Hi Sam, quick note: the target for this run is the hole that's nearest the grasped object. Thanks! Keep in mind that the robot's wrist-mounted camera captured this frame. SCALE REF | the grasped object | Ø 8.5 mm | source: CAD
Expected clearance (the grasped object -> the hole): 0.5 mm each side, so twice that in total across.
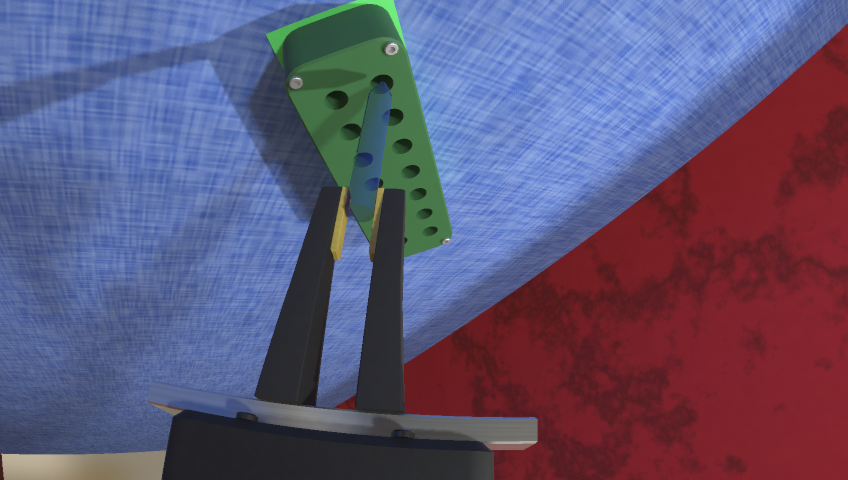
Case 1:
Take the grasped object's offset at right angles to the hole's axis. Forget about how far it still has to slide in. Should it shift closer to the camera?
No
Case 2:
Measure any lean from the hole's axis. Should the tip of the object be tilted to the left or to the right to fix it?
The tip should be tilted to the left.
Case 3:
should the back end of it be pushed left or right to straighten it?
right
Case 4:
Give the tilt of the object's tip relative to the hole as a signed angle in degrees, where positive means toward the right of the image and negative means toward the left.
+18°
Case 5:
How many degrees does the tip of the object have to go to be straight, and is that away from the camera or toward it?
4°, toward the camera
